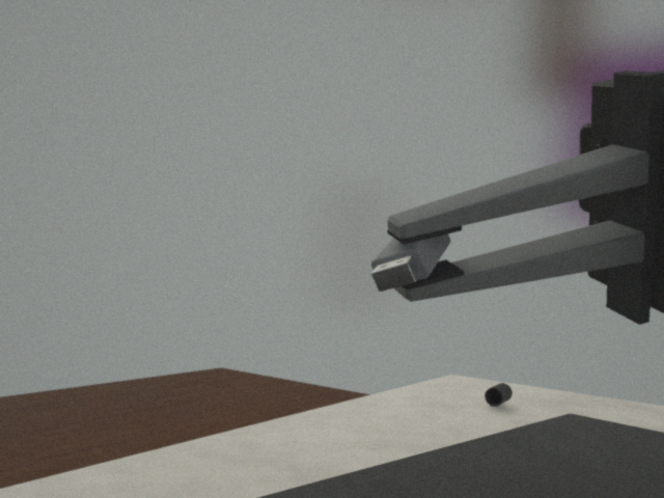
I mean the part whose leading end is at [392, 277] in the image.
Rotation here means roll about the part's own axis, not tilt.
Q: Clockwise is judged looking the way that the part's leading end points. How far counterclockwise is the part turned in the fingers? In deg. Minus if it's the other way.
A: -19.0
